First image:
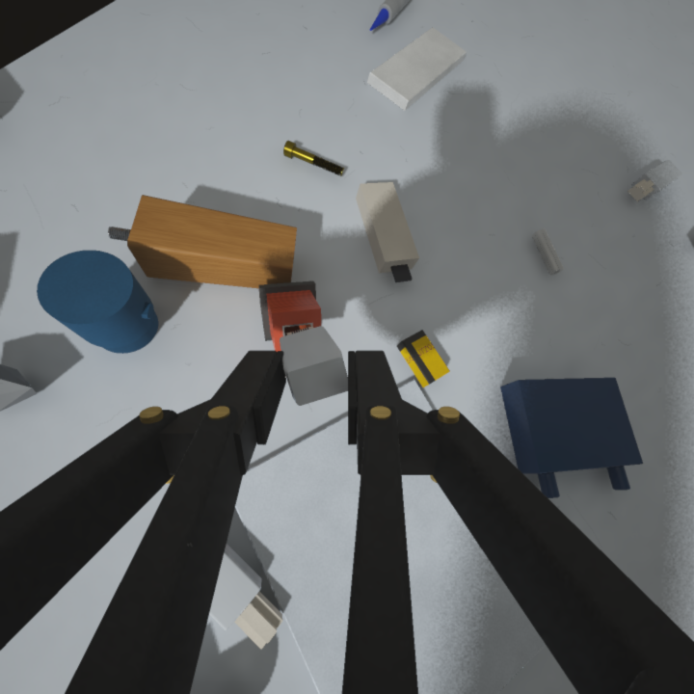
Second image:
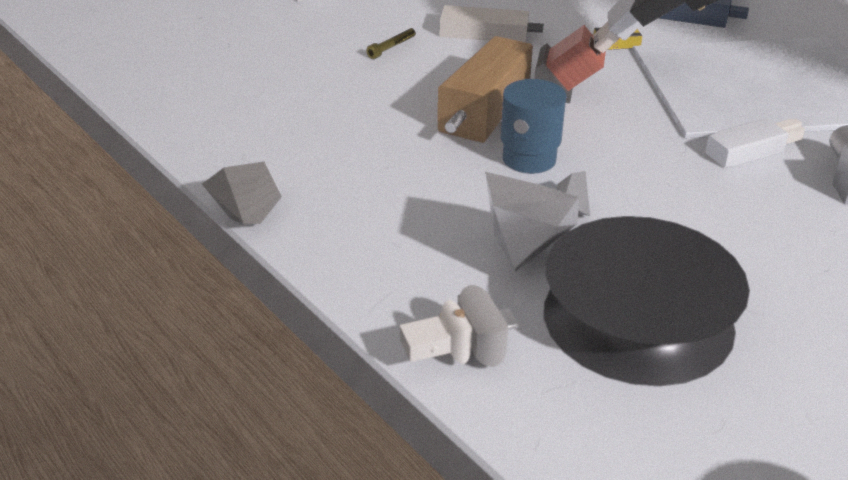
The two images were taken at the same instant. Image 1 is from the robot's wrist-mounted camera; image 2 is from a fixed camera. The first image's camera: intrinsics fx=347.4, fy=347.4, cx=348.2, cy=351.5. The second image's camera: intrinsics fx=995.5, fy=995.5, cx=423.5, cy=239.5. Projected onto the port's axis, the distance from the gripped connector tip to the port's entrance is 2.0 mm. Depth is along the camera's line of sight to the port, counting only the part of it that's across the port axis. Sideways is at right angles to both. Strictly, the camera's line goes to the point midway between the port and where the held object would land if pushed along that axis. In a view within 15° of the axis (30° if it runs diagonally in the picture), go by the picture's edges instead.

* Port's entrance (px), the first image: [298, 332]
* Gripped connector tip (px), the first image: [301, 336]
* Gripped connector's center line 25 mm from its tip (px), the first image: [308, 352]
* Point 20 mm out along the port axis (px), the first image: [306, 353]
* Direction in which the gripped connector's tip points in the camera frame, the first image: [-0.22, -0.28, 0.93]
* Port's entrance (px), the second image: [593, 45]
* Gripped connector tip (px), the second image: [598, 44]
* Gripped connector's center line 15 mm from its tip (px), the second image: [615, 26]
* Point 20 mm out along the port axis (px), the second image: [622, 26]
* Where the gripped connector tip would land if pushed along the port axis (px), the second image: [595, 46]
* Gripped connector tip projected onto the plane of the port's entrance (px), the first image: [300, 334]

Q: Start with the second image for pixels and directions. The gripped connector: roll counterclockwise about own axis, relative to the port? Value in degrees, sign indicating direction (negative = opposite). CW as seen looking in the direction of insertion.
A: 11

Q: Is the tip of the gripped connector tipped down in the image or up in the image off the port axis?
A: Down

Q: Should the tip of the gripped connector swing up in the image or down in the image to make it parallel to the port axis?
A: Up

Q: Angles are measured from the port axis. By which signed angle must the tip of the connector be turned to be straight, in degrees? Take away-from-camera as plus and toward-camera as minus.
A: -7°

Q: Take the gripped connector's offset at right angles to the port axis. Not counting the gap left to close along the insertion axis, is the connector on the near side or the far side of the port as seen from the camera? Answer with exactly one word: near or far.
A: far

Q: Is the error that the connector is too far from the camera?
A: Yes
